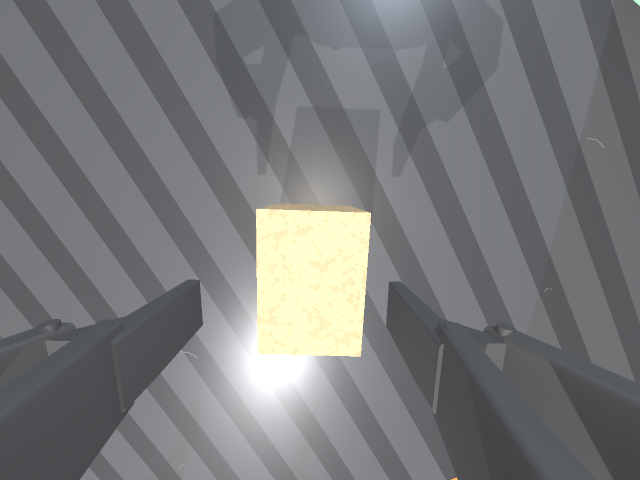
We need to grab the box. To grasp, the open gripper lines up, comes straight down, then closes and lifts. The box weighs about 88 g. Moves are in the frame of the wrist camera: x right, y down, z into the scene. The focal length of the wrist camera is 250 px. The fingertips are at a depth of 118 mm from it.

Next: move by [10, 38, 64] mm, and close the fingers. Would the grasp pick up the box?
No

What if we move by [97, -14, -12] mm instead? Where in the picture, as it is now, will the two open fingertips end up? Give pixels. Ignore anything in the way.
[416, 276] and [620, 278]

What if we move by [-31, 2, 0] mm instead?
[135, 308] and [322, 309]
